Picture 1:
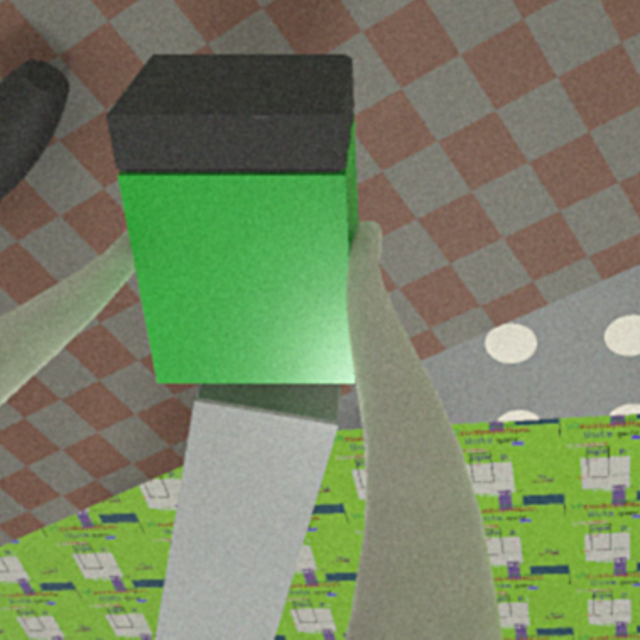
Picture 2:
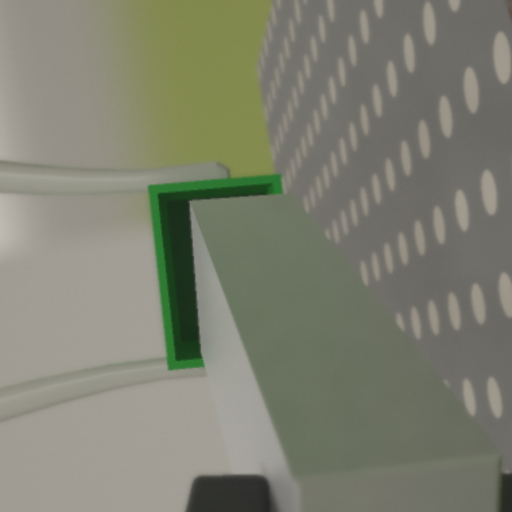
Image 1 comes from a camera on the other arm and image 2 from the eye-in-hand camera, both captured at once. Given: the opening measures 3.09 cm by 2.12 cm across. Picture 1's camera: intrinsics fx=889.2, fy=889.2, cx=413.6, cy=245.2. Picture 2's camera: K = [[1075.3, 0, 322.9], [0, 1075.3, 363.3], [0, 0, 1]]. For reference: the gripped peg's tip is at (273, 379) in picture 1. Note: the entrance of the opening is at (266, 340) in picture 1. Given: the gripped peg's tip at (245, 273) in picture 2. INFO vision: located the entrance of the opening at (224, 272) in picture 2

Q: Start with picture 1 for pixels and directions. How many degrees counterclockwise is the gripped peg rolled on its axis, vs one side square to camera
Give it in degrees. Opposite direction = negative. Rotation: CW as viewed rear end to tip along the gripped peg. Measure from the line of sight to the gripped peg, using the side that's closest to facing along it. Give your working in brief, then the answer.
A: Across its tip, its midline runs from (205, 367) to (338, 390)
Square to the camera, that would run from (206, 365) to (338, 392)
So it's rolled about 3° clockwise
Answer: -3

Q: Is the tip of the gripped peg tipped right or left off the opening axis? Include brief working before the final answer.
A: Tip at (273, 379)
50 mm back along its center line: (236, 535)
If it were straight, that would be at (291, 553)
The difference has a component of 52.8 px left
At about 4.54 px/mm, that's 52.8 / 4.54 = 11.6 mm
Its rear end leans asin(11.6 / 50) = 13° that way, so its tip points right
Answer: right

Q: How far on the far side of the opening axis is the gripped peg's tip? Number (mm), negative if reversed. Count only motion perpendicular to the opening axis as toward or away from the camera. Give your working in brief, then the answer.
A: Tip at (273, 379), opening at (266, 340)
Gap along the axis ≈ 11.9 mm
Pushed straight in, it lands at (267, 329)
Its miss has a component of 10.9 px away from the camera
Scale that way ≈ 3.18 px/mm
Offset = 10.9 / 3.18 = 3.4 mm
Answer: +3.4

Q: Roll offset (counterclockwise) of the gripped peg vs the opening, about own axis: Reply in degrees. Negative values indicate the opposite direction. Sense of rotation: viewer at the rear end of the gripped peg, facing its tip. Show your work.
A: Across its tip, its midline runs from (205, 367) to (338, 390)
Matched to the opening, that would run from (206, 366) to (338, 391)
So it's rolled about 1° clockwise
Answer: -1

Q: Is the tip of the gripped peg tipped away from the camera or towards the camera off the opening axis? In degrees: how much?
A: 7° towards

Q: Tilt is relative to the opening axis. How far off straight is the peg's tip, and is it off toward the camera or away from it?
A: 7°, toward the camera
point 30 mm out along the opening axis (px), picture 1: (278, 459)
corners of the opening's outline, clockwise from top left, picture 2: (157, 193), (273, 183), (289, 349), (175, 361)
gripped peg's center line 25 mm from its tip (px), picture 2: (265, 318)
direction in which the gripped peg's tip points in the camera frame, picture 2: [-0.19, -0.35, 0.92]
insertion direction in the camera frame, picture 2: [-0.10, -0.11, 0.99]
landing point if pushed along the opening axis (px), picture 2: (243, 271)
